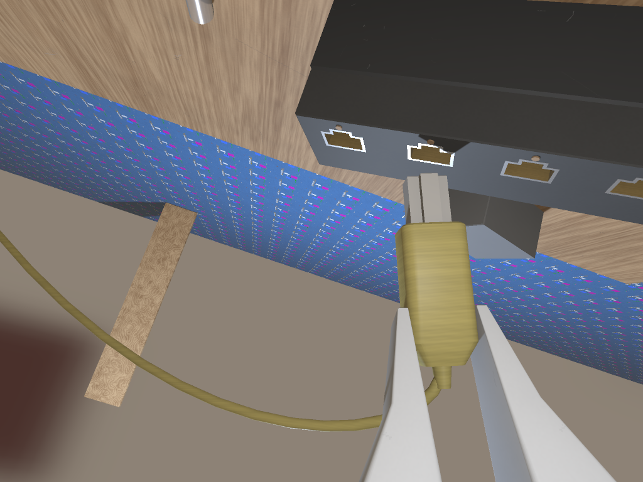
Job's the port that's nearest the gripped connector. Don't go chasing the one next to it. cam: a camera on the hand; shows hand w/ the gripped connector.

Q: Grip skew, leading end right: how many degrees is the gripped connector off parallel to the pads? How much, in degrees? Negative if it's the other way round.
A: 0.0
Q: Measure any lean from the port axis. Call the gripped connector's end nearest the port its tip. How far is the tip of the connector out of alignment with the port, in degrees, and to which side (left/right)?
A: 19.0 degrees, left
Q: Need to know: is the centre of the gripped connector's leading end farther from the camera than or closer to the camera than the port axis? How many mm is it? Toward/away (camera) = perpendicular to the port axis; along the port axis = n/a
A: 0.1 mm closer
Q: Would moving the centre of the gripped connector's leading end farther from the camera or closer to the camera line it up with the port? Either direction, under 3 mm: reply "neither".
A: neither
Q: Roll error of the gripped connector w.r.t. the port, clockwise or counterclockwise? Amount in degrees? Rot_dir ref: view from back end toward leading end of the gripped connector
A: 14.5 degrees clockwise
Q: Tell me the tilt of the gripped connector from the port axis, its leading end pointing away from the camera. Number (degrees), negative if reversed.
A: -4.1
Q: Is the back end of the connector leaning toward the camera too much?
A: No
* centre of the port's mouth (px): (430,156)
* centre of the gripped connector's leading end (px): (424,179)
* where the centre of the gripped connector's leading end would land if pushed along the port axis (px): (430,156)
